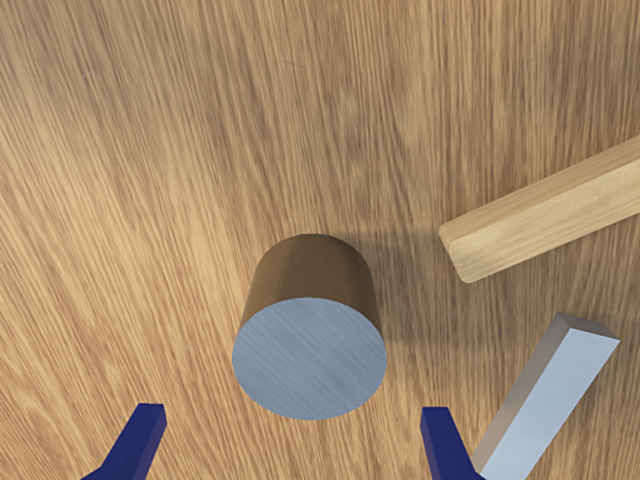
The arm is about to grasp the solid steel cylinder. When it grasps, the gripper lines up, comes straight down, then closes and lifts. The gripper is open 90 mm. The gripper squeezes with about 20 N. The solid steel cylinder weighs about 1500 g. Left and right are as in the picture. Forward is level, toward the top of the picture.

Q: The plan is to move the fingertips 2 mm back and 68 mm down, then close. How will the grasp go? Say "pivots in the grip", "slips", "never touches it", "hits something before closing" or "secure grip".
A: secure grip
